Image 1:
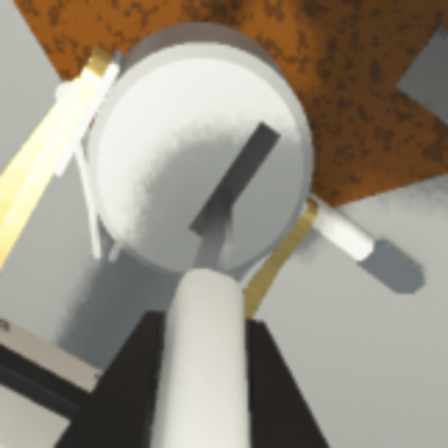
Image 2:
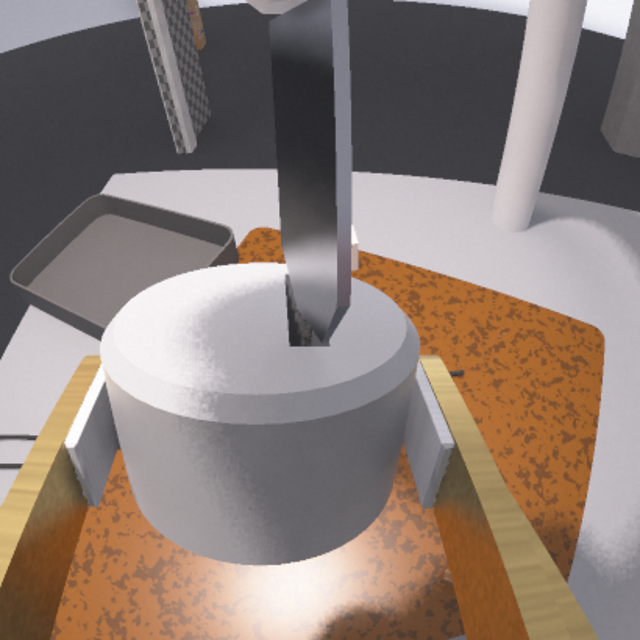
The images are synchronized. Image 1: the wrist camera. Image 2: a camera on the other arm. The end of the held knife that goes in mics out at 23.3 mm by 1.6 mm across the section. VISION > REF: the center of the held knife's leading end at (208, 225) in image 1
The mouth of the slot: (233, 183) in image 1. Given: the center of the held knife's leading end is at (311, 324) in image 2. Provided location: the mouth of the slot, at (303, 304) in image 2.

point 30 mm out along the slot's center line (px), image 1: (243, 234)
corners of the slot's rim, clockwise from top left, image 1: (261, 120), (281, 135), (207, 241), (188, 228)
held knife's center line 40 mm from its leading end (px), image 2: (301, 16)
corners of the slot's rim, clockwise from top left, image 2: (284, 274), (314, 274), (330, 346), (289, 346)
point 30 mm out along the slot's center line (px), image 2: (308, 108)
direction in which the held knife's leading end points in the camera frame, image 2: [0.05, 0.83, 0.55]
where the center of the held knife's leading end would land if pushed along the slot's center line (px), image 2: (311, 334)
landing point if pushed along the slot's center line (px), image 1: (208, 223)
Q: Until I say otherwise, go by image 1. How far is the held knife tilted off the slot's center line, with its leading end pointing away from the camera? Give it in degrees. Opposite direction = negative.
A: 1
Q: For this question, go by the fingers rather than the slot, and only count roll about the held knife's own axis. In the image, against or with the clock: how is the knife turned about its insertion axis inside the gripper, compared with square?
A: with the clock
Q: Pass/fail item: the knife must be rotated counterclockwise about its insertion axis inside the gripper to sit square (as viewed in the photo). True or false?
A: True
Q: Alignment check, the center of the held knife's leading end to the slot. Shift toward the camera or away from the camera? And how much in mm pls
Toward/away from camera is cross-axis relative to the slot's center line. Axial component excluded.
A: toward, 7.5 mm
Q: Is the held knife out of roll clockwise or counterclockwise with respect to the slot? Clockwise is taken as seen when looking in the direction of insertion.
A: counterclockwise
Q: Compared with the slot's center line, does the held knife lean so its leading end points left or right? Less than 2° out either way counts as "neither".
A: right
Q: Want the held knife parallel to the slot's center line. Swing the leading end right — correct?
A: no
